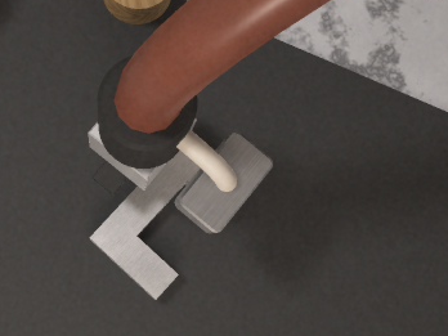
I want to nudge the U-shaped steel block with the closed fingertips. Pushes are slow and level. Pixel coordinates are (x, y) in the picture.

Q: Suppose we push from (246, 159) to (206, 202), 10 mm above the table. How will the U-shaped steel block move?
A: It slides, and turns clockwise by about 10° (seen from above).
